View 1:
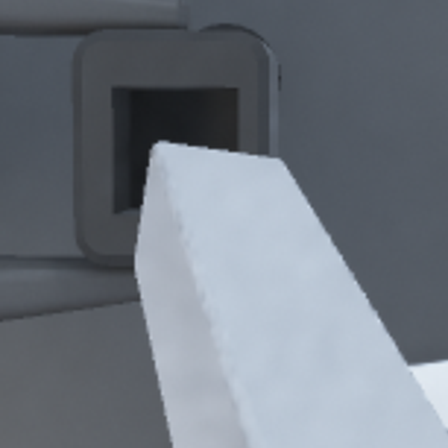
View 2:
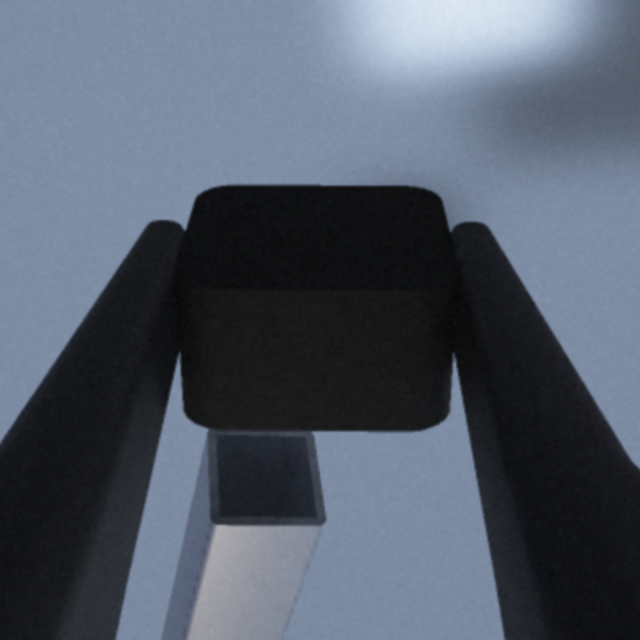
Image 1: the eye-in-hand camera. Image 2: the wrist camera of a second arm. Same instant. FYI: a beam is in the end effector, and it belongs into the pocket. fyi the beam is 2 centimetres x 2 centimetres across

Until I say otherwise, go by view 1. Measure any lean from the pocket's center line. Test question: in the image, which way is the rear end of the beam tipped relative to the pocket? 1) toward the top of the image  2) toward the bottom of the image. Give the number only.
2

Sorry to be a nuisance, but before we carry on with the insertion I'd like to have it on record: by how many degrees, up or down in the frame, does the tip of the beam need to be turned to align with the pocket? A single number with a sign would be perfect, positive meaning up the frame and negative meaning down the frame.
-12°

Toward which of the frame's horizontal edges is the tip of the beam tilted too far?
Toward the top edge

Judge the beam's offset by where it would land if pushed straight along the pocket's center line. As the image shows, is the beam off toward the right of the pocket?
Yes

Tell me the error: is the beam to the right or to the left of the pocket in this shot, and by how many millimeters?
To the right, 8.5 millimeters

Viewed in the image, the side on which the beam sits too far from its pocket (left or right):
Right

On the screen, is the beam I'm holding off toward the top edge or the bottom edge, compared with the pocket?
bottom

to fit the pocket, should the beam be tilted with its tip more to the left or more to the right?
right

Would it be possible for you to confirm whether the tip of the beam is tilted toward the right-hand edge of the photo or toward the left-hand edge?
It is tilted toward the left-hand edge.

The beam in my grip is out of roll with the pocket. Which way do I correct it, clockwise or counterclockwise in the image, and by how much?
Counterclockwise, by 9°.

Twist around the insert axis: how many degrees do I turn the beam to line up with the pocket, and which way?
9°, counterclockwise
